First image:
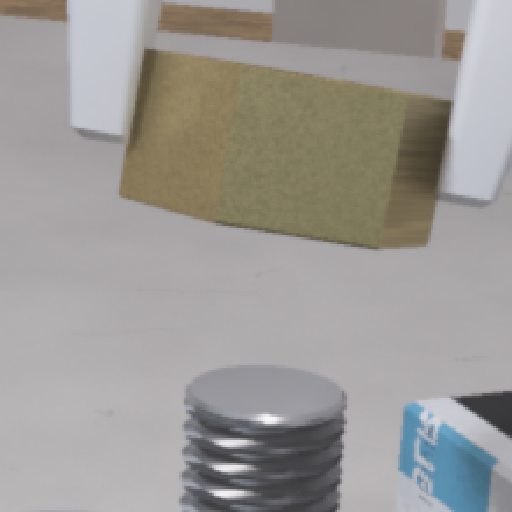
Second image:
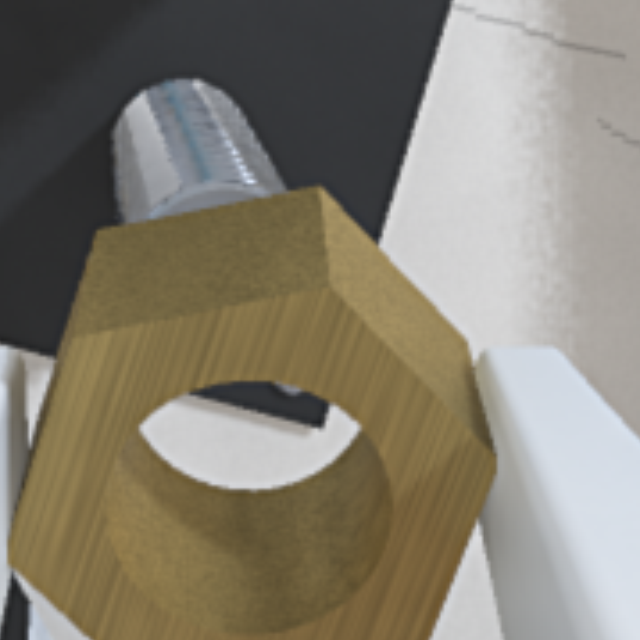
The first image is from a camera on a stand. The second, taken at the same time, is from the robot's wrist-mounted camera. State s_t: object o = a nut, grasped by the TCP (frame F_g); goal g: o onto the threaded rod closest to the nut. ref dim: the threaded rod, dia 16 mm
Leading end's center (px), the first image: [274, 222]
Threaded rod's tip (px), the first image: [266, 389]
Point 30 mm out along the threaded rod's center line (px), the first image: [284, 73]
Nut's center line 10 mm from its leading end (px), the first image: [293, 114]
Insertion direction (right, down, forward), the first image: [-0.03, 0.91, 0.41]
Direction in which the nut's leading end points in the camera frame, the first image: [-0.17, 0.96, 0.23]
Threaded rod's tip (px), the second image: [223, 282]
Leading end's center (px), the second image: [249, 379]
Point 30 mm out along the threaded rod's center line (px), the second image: [272, 438]
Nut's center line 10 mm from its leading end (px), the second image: [249, 472]
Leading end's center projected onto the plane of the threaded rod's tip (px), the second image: [226, 305]
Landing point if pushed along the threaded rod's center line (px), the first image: [264, 383]
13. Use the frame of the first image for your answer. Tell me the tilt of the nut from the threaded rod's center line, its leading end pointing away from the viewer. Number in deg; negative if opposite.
-11
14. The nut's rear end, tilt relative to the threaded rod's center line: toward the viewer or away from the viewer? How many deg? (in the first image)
11 degrees away
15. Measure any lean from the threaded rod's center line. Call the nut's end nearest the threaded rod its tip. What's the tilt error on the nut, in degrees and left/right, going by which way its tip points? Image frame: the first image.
7° left
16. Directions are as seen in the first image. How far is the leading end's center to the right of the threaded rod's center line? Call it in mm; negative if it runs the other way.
-0.2
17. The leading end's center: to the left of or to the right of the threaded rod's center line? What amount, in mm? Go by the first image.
0.2 mm left
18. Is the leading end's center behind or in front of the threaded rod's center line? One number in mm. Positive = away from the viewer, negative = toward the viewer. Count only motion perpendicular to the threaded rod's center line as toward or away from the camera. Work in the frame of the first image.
1.9
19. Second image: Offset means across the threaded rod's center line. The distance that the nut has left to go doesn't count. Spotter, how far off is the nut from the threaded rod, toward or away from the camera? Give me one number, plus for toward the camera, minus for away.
-1.9 mm
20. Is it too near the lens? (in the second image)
No
